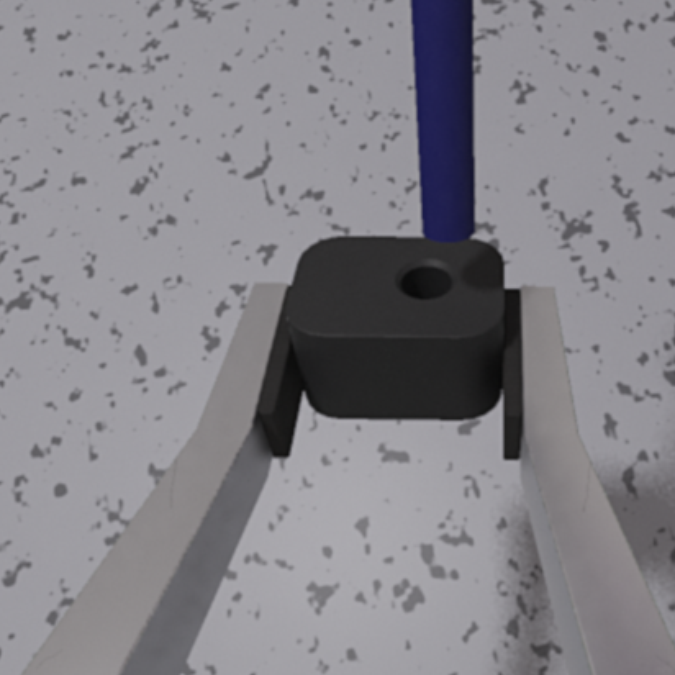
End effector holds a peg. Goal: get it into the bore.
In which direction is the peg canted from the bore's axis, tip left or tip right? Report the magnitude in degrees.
Left, 0.6°

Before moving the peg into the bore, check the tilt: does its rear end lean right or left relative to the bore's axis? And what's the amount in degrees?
Right, 0.6°

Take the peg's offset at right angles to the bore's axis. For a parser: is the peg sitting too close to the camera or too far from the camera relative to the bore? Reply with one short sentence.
It is too close to the camera.

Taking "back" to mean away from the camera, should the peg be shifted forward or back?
back

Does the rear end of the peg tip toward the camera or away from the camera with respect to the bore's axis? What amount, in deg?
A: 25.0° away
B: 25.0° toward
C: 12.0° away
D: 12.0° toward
C

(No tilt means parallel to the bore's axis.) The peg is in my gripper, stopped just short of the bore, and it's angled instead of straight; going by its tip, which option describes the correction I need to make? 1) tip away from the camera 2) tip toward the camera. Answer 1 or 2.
1

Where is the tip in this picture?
(448, 230)

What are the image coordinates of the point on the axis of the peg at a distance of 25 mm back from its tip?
(442, 23)

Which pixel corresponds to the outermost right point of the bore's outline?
(451, 277)

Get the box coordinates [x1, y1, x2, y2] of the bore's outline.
[400, 262, 451, 296]

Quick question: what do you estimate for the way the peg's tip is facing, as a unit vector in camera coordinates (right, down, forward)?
[-0.01, 0.83, 0.56]

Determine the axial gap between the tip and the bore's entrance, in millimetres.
11 mm

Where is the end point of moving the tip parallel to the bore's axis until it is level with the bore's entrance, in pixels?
(451, 295)

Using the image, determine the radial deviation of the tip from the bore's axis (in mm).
5 mm
